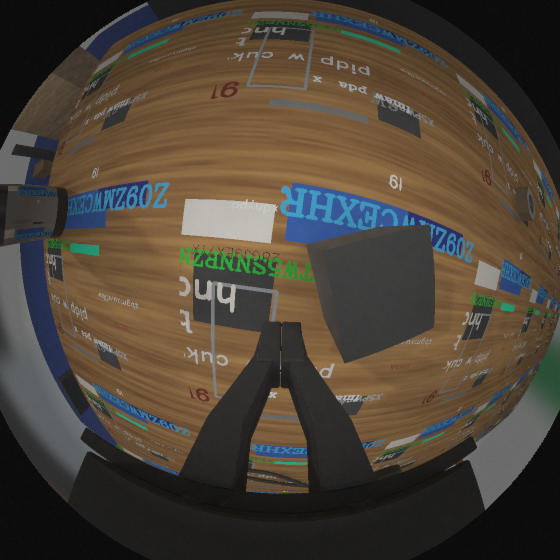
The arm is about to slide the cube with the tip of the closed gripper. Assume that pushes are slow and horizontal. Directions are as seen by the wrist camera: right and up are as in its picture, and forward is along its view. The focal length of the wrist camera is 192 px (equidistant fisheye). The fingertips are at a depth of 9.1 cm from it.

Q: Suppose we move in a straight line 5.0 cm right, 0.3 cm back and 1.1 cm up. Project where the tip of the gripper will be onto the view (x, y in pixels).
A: (380, 312)

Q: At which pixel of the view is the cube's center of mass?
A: (368, 282)

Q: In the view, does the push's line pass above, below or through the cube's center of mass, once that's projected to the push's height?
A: Below it

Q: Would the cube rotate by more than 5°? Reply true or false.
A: true
